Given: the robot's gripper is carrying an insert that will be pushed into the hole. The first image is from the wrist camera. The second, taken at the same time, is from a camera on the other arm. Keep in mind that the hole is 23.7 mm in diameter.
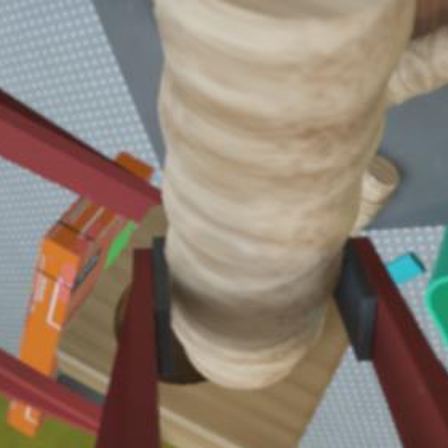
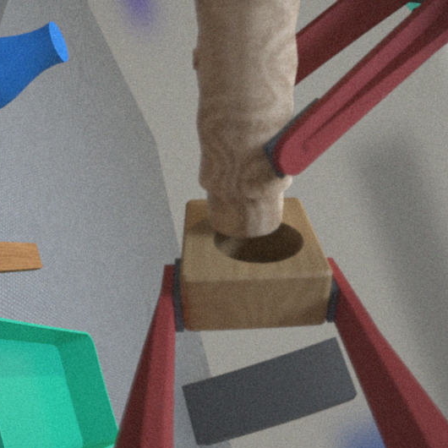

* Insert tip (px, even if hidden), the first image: (243, 334)
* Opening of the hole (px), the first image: (182, 321)
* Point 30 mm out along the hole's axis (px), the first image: (179, 230)
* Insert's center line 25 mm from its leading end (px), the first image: (252, 262)
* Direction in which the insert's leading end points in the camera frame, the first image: [-0.05, 0.58, 0.81]
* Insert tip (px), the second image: (244, 220)
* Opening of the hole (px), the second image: (258, 239)
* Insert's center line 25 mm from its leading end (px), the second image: (245, 134)
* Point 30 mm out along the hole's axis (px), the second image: (262, 127)
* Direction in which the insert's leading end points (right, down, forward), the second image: [-0.02, 0.87, 0.49]
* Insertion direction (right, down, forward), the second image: [-0.03, 0.88, 0.48]
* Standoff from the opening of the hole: 0 mm
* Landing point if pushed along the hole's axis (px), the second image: (244, 220)
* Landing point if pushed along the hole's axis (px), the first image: (243, 335)
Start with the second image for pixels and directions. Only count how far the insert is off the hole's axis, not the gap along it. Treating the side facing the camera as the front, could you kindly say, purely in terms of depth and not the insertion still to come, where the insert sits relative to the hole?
Behind it
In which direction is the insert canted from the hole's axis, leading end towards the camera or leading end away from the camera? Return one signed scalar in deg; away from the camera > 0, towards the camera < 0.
0
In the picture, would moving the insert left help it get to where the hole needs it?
No
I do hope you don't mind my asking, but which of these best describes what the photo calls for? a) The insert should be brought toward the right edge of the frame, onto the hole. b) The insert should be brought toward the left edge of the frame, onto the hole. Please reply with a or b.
a
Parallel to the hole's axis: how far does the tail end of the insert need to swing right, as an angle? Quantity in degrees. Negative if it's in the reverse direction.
1
